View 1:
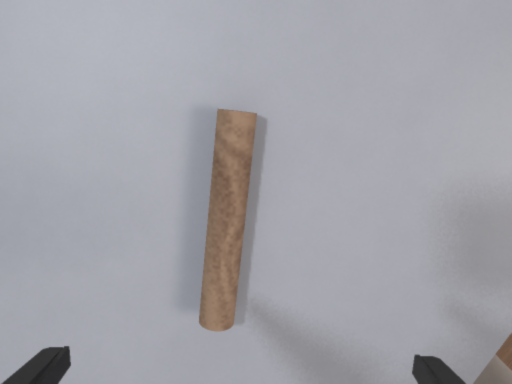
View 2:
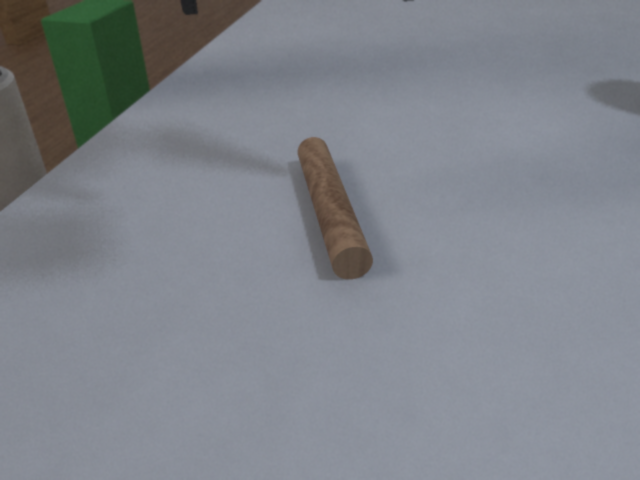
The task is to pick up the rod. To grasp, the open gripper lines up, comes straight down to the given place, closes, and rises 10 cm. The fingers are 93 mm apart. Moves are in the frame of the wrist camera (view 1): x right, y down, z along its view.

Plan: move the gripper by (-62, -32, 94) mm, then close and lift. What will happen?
A finger hits the rod on the way in.

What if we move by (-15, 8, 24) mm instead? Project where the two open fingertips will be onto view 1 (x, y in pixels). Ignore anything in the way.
(61, 349) and (340, 356)

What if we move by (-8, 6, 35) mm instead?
(95, 329) and (350, 336)
